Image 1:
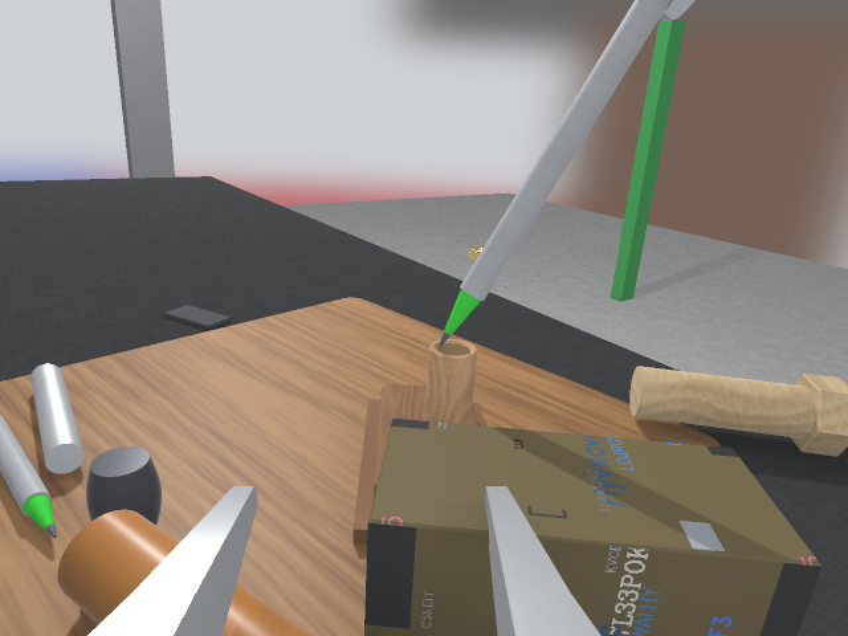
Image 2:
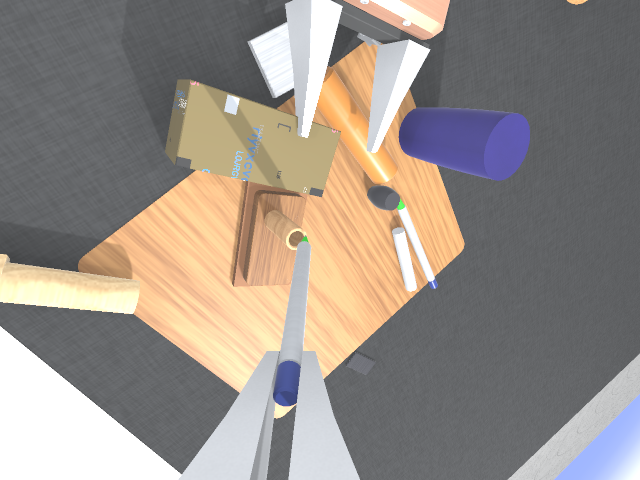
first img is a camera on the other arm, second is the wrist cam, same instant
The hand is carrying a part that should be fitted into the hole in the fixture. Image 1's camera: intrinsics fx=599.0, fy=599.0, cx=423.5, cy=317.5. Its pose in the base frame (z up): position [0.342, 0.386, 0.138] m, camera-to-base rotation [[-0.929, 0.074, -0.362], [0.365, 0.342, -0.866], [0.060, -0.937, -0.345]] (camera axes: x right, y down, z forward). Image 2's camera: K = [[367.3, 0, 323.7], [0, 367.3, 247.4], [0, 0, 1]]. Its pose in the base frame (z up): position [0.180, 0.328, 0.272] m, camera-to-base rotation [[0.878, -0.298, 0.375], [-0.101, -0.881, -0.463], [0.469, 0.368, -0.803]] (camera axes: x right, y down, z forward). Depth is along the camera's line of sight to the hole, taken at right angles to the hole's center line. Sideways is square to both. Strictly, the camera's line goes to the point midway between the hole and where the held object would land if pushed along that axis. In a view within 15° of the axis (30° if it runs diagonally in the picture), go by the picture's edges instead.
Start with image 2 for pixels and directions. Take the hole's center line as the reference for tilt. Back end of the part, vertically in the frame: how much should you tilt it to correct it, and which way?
19°, up
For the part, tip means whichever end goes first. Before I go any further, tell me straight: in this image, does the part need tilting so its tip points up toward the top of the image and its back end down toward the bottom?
No
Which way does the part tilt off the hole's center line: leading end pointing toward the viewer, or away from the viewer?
Away
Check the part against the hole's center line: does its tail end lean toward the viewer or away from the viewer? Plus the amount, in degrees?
Toward, 21 degrees
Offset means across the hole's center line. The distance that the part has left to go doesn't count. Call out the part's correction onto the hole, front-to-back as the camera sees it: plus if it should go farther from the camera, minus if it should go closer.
-2.3 mm
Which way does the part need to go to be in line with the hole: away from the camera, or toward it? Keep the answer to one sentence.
It needs to go toward the camera.
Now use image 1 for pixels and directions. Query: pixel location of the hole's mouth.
(453, 347)
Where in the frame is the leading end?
(439, 345)
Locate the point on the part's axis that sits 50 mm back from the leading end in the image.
(521, 212)
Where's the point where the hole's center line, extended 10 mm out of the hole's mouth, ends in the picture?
(455, 319)
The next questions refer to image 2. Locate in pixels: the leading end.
(305, 235)
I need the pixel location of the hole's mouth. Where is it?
(297, 239)
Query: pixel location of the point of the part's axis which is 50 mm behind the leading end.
(301, 269)
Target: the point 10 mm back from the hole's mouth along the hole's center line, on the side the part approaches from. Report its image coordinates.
(303, 244)
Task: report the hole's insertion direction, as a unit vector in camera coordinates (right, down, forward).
[-0.47, -0.37, 0.80]
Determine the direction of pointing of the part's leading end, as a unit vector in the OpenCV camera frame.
[0.00, -0.41, 0.91]
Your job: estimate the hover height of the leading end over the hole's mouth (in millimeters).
2.0 mm
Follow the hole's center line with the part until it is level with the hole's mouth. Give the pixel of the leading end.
(304, 234)
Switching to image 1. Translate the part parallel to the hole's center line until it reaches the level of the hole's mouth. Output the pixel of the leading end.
(439, 351)
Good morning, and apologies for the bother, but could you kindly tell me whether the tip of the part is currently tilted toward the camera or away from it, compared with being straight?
Toward
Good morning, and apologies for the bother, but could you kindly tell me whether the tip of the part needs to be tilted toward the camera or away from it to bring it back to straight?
Away
